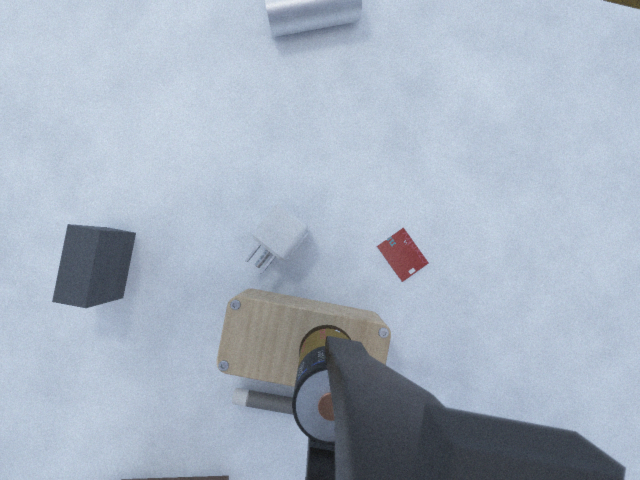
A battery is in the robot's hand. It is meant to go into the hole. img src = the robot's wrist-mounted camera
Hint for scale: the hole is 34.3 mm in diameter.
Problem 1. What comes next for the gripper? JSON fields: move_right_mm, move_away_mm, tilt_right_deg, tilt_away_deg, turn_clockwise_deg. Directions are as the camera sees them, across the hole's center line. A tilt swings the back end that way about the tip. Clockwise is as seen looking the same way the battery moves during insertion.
{"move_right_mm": -0.5, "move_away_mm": -0.2, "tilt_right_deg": 0, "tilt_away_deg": 0, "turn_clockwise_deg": 0}
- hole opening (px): (326, 352)
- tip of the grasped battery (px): (327, 356)
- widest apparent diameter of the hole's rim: 56 px
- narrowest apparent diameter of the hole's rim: 55 px
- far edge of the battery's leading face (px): (329, 383)
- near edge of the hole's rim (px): (324, 324)
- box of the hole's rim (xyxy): [299, 324, 354, 380]
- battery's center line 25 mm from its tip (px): (328, 372)
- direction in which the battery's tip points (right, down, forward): [0.00, 0.01, 1.00]
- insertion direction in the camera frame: [0.00, 0.01, 1.00]
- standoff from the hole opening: 6.1 mm
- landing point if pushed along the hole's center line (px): (327, 352)
